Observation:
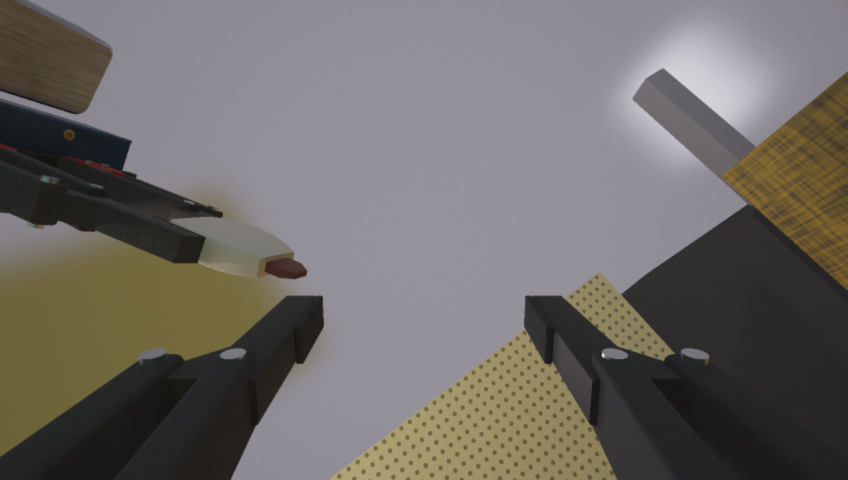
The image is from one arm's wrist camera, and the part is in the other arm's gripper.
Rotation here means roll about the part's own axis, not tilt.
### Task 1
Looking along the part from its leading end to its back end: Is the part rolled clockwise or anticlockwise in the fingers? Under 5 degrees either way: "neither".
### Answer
Anticlockwise

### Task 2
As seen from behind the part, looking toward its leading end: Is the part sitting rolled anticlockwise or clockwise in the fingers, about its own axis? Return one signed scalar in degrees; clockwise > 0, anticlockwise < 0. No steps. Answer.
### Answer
11

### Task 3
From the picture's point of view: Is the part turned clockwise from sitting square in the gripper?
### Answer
No
